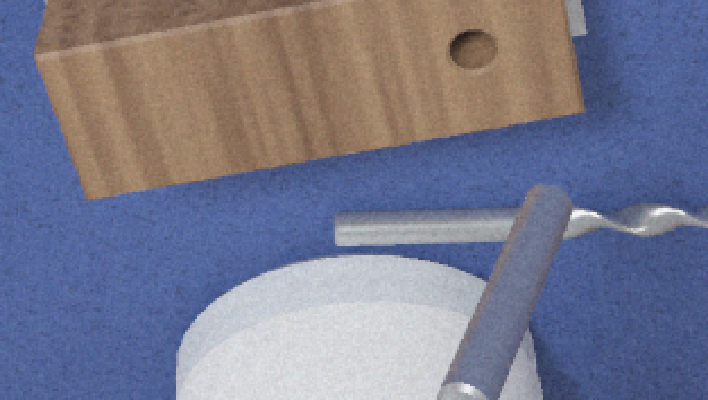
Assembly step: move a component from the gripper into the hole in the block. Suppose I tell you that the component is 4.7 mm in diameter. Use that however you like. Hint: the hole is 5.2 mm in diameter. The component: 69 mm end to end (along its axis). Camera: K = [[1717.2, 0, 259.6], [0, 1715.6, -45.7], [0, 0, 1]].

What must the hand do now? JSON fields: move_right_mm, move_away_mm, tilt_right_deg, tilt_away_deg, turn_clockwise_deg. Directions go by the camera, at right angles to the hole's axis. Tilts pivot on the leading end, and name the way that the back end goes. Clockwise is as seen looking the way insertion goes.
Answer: {"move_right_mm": -5.0, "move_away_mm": -1.5, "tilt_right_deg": 19, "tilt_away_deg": 8, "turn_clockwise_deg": 0}
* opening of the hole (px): [473, 52]
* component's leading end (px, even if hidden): [550, 202]
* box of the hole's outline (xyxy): [449, 32, 497, 71]
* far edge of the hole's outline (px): [477, 71]
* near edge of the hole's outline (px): [470, 32]
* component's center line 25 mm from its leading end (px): [481, 364]
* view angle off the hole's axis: 34.4 degrees
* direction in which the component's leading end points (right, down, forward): [0.37, -0.43, 0.83]
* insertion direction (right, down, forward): [0.02, -0.51, 0.86]
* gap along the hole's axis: 25 mm
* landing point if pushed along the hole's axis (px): [521, 55]
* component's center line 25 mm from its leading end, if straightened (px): [587, 391]
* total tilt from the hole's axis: 20.8 degrees
